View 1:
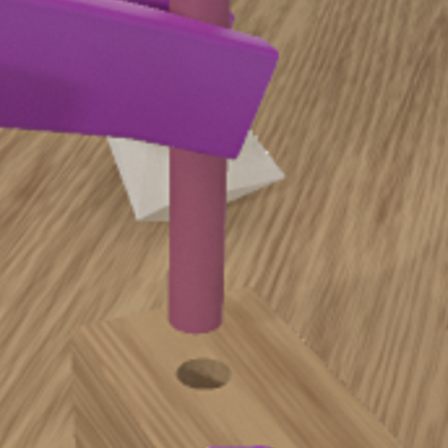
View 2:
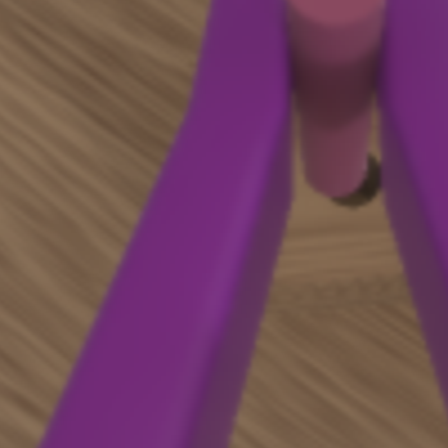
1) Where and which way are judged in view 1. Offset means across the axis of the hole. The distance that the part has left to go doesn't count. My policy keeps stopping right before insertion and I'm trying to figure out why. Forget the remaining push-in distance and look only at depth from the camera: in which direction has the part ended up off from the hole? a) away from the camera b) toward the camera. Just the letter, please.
a
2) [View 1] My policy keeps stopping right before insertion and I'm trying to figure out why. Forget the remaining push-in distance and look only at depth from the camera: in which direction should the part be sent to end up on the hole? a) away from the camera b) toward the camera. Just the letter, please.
b
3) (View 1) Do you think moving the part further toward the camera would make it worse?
No
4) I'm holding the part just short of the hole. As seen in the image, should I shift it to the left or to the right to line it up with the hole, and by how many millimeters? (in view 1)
To the right, 2 mm
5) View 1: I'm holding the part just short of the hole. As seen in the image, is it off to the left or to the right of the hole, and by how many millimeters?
To the left, 2 mm
